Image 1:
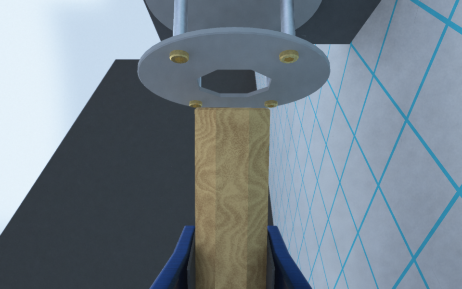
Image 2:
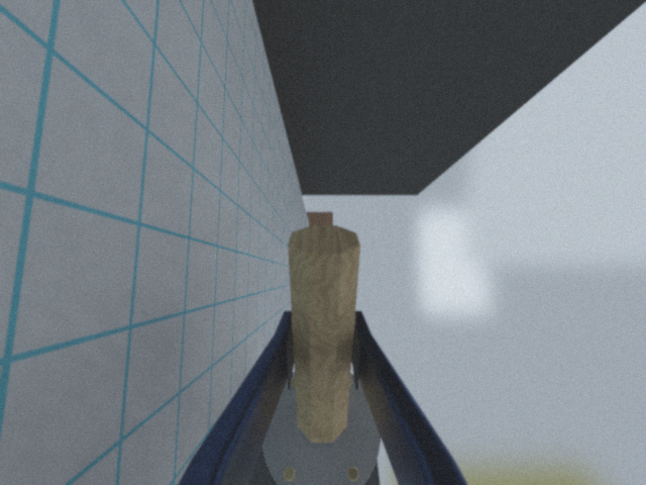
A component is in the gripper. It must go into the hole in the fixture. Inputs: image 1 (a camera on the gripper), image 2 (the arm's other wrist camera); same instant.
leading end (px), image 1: (232, 107)
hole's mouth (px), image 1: (233, 84)
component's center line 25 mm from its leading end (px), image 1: (231, 165)
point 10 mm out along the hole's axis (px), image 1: (233, 106)
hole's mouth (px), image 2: (321, 419)
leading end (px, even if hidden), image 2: (322, 417)
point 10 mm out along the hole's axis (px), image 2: (321, 415)
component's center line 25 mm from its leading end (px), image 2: (322, 391)
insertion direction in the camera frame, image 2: [0.00, 0.72, 0.69]
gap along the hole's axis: 11 mm
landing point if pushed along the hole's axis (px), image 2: (322, 421)
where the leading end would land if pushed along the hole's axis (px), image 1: (232, 83)
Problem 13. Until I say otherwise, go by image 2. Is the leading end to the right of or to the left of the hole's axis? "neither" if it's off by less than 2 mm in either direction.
neither
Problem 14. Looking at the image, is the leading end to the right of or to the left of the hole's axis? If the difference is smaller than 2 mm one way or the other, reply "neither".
neither
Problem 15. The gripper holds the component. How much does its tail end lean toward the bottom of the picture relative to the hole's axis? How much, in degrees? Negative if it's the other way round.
-18
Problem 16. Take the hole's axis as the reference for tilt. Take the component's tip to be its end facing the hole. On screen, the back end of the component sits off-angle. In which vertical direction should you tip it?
Down
